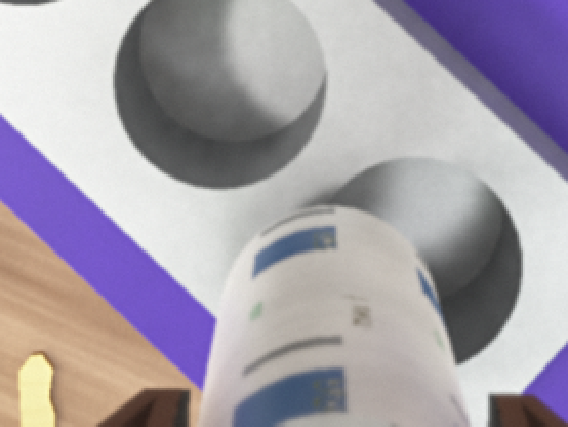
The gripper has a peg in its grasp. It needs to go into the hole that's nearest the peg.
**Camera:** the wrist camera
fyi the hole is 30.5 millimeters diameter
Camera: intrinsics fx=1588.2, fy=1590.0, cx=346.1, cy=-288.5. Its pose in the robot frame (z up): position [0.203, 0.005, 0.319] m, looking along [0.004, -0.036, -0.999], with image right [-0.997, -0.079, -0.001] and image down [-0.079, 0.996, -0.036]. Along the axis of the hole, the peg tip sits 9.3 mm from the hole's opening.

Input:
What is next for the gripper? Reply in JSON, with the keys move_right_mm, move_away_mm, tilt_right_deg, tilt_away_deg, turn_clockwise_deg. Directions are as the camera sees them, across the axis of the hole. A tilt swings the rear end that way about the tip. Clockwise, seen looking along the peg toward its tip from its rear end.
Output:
{"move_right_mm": 12.3, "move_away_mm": -3.0, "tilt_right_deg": -1, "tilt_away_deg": 2, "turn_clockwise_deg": 0}

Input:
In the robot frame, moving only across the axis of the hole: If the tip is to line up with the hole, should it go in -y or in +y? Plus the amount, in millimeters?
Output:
-y, 4.5 mm

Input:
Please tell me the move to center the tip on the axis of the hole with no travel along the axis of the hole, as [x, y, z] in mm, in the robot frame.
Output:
[-11.8, -4.5, 0.0]

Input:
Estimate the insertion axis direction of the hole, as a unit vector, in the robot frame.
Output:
[0.00, 0.00, -1.00]
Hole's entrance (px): [415, 265]
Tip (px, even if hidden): [329, 313]
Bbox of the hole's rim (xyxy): [308, 157, 522, 374]
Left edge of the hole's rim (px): [308, 270]
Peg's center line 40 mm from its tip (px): [332, 421]
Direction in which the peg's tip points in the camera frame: [-0.02, 0.08, 1.00]
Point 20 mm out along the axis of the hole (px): [422, 313]
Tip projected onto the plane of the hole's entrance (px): [329, 291]
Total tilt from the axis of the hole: 3°
